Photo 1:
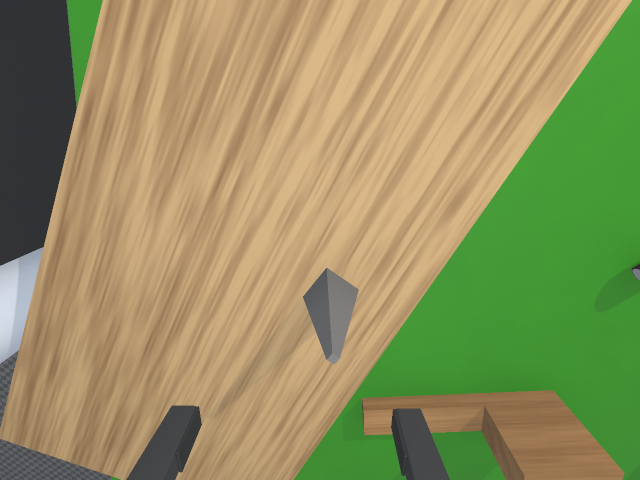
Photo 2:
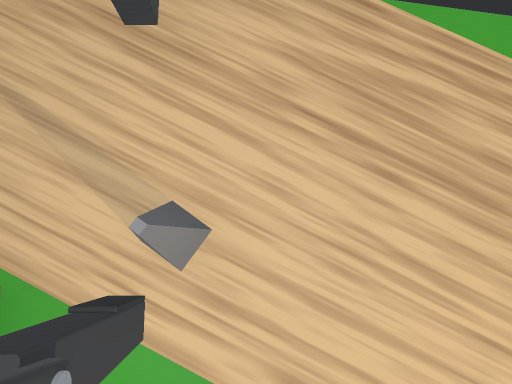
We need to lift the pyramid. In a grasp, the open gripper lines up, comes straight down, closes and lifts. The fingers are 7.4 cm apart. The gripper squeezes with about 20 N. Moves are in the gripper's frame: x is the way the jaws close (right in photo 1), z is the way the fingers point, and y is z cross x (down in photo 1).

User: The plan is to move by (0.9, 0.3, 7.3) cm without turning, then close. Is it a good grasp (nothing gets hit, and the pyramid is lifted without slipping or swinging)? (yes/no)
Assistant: no

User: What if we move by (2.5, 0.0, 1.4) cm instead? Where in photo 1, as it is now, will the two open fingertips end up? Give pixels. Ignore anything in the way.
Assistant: (270, 389) and (445, 391)

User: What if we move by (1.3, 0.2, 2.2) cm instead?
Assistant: (246, 377) and (409, 379)

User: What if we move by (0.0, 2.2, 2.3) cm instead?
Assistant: (223, 410) and (378, 412)

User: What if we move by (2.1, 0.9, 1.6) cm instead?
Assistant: (263, 400) and (430, 402)

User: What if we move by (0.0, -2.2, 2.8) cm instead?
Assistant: (217, 325) and (383, 327)

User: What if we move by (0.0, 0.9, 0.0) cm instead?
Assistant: (203, 431) and (390, 434)

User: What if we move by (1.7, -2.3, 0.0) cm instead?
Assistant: (239, 367) and (443, 370)

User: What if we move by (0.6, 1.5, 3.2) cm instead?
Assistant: (238, 383) and (388, 385)
